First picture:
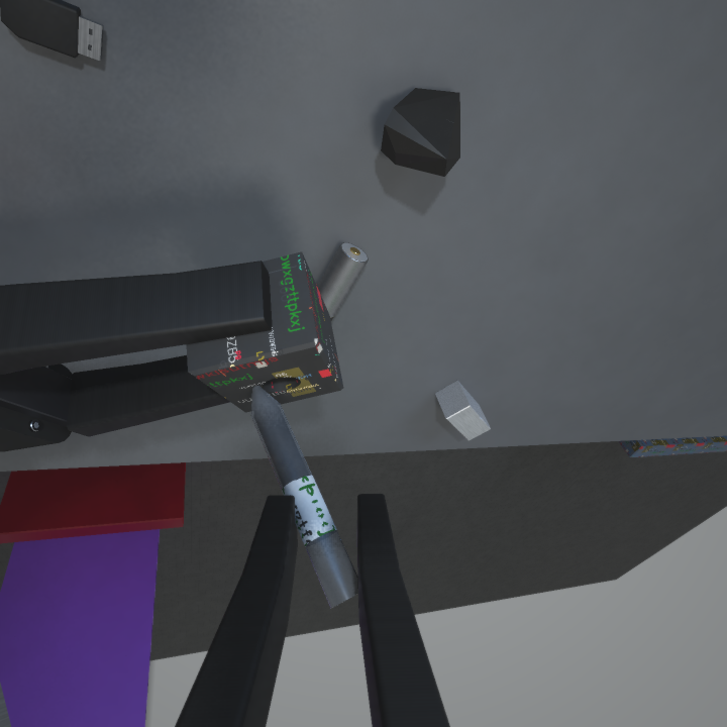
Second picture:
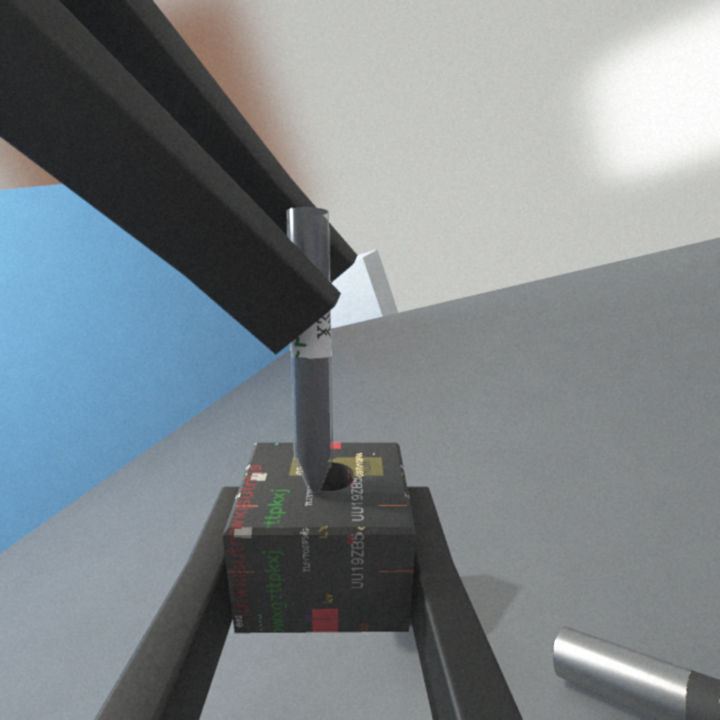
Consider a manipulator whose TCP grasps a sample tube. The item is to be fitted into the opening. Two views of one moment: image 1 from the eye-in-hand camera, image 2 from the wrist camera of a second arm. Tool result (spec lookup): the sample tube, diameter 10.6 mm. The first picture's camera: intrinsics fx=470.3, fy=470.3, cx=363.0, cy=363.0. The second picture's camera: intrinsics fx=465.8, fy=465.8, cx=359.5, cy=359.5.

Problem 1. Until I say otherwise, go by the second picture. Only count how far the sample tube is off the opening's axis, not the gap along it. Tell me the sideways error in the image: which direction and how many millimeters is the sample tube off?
Left, 5 mm
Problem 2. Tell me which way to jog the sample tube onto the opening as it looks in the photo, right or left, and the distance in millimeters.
Right, 5 millimeters
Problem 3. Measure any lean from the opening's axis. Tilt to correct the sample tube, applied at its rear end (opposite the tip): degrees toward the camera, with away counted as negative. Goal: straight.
16°
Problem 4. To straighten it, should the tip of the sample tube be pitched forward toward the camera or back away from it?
The tip should be pitched back away from the camera.
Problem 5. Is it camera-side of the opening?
Yes.
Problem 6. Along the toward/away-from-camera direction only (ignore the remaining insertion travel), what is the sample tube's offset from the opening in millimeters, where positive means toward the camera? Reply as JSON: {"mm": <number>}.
{"mm": 8}
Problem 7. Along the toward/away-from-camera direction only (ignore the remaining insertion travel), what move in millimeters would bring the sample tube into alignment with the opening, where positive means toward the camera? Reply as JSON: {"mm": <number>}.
{"mm": -8}
